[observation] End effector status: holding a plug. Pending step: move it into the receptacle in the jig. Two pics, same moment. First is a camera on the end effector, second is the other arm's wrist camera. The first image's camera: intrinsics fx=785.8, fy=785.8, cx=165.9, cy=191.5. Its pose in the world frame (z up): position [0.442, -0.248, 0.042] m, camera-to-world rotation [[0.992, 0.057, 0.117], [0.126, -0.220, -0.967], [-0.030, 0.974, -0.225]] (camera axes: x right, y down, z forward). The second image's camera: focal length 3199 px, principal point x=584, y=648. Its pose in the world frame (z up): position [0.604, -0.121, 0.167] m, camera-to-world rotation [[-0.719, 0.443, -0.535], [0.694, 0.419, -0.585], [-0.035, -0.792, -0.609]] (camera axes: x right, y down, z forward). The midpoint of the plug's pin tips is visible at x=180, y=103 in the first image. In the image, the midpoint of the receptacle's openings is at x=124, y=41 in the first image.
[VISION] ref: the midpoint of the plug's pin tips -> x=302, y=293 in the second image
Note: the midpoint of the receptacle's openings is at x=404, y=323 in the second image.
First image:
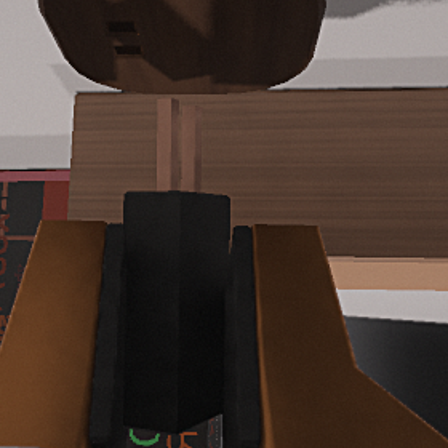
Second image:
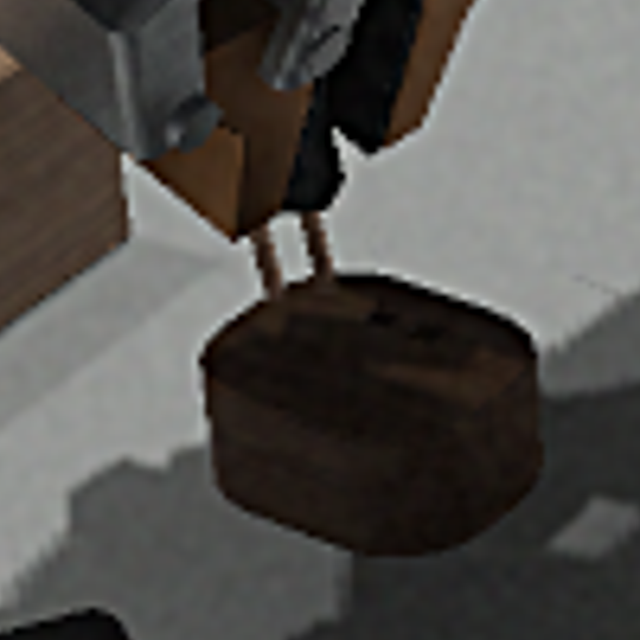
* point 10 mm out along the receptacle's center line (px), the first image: x=119, y=145
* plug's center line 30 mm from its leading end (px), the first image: x=176, y=406
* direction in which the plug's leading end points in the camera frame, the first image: [0.01, -1.00, 0.04]
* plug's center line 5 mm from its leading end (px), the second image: x=289, y=243
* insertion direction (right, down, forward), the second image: [0.04, 0.79, 0.61]
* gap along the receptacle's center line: 3.3 mm
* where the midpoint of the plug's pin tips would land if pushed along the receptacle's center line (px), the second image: x=305, y=324
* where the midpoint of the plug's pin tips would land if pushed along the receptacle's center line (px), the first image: x=181, y=72

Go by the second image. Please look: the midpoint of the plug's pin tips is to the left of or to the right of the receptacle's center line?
left

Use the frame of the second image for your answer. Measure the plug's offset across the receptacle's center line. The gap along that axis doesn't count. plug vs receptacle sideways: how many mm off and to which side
9.0 mm, left

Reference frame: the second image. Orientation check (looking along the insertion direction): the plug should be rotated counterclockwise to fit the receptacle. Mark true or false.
False

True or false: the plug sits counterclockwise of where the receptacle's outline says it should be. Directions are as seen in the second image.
True.

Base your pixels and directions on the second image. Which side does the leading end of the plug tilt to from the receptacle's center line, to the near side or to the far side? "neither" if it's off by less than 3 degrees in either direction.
near side

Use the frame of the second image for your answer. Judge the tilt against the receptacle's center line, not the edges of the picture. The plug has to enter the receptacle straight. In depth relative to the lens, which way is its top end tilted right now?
Away from the lens

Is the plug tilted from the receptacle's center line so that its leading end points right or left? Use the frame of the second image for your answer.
right

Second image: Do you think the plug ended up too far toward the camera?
No

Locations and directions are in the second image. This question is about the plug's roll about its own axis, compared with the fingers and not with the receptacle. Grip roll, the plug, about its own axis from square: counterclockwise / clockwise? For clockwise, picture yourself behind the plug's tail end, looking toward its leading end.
counterclockwise

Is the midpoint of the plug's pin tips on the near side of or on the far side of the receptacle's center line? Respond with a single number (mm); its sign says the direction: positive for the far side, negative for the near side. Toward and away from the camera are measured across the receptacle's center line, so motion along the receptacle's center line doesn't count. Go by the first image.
7.1

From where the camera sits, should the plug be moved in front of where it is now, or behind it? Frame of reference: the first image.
in front
